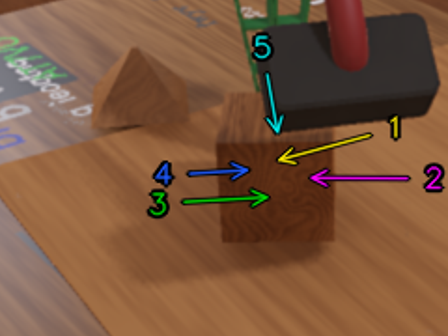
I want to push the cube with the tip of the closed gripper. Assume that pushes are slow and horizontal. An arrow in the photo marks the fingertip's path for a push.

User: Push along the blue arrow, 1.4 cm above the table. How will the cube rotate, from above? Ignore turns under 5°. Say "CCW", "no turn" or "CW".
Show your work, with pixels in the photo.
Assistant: The push goes from (189, 173) to (246, 170).
In the photo, it goes mostly right.
The center of mass is at (279, 165). Projected to the push's height, it's at (279, 187).
The push's line passes above the center of mass.
Pushing right, above the center of mass, turns it clockwise.
Answer: CW
